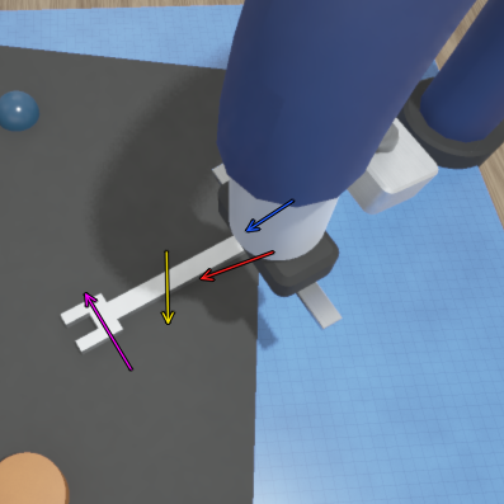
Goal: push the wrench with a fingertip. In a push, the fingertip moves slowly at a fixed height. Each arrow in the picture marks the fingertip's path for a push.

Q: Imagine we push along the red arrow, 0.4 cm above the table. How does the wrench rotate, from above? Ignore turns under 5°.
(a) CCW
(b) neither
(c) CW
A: b
